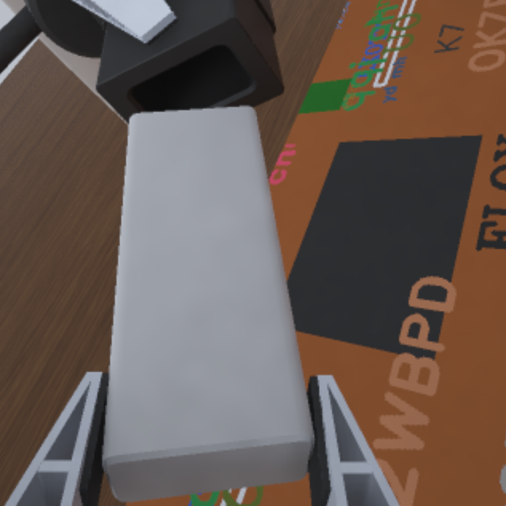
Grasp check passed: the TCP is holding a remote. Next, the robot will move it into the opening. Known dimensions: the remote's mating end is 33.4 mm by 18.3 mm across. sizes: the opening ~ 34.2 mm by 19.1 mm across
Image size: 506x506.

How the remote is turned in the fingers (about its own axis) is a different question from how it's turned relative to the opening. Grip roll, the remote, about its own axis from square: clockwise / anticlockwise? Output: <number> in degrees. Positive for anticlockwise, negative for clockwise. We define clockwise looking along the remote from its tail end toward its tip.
3
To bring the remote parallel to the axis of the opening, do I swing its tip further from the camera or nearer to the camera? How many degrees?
2° nearer
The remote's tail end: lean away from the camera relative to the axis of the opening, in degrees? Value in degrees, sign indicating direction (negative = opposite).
-2
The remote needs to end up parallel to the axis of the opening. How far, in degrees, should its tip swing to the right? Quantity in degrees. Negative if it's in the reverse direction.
1
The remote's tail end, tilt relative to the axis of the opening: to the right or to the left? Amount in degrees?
1° right
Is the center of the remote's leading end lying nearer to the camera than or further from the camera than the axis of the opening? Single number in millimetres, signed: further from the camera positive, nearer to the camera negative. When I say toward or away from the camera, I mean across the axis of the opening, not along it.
-3.0
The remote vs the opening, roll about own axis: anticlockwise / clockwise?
clockwise
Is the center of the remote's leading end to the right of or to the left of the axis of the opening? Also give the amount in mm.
0.4 mm right
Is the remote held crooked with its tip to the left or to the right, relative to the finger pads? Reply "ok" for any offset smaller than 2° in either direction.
left
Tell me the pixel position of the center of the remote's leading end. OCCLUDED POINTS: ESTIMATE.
[194, 133]
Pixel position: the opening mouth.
[191, 90]
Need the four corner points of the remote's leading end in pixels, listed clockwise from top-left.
[131, 113], [252, 106], [252, 151], [138, 159]
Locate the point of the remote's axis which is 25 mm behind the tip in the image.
[198, 204]
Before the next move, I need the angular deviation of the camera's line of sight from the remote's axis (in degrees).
42
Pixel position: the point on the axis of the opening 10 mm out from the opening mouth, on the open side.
[192, 112]
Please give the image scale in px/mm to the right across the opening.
3.3
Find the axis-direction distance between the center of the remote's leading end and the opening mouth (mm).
21.8
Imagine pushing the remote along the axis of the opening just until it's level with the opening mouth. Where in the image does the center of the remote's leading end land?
[193, 82]
